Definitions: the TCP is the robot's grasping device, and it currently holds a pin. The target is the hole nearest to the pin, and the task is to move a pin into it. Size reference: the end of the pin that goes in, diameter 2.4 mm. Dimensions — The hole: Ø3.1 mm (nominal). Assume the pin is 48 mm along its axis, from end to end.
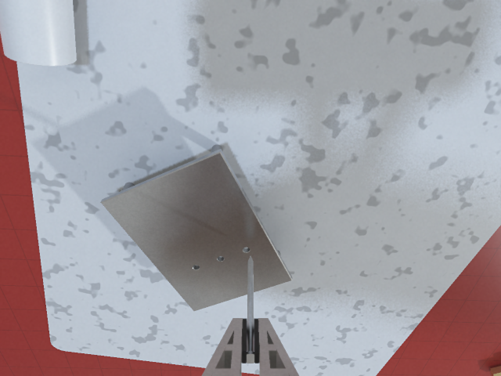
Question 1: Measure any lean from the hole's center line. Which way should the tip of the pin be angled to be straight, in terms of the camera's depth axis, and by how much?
Toward the camera, 2°
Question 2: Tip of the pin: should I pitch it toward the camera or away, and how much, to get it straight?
Toward, 2°
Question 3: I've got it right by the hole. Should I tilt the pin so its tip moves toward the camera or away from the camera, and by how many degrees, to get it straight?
Tip toward the camera, 2°
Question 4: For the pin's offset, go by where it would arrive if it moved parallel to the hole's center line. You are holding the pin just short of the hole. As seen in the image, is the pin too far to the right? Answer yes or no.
Yes
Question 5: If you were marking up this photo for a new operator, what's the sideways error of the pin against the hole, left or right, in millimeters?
Right, 2 mm
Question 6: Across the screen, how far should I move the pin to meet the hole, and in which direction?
2 mm to the left
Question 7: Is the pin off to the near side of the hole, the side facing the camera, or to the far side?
near
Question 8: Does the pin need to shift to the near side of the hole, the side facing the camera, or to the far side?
far
